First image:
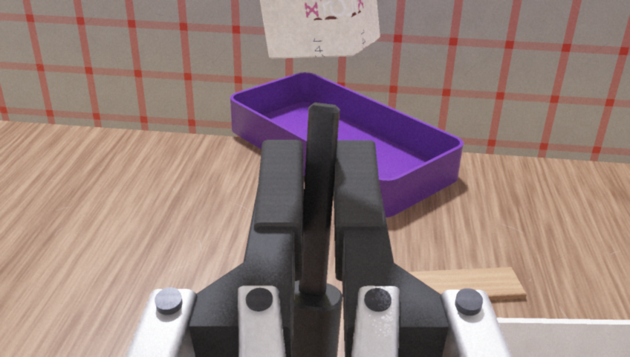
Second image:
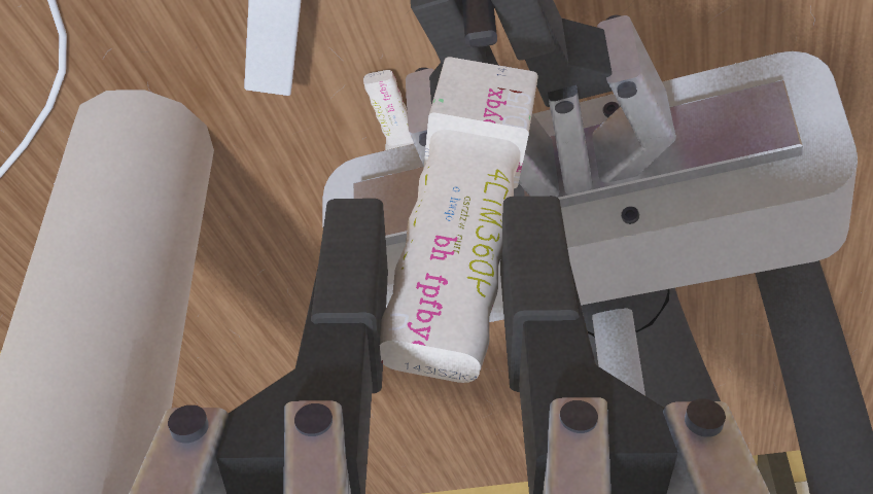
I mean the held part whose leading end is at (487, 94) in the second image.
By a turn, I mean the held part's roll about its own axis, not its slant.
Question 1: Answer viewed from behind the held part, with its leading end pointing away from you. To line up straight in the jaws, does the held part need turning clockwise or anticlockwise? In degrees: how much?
Anticlockwise, 5 degrees
